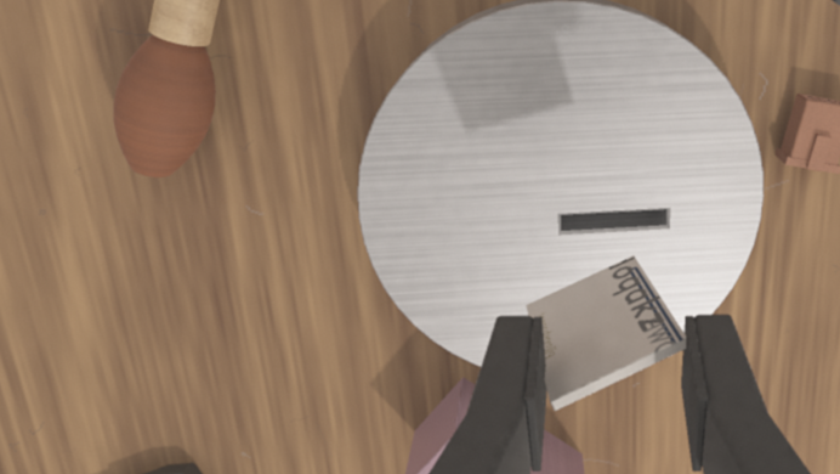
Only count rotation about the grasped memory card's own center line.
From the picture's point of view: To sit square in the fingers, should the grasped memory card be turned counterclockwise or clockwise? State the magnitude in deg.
Clockwise, 20°

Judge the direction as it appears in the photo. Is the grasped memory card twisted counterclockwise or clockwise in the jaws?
Counterclockwise

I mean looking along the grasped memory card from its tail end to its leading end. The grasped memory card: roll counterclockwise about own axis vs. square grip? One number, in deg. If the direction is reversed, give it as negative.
+20
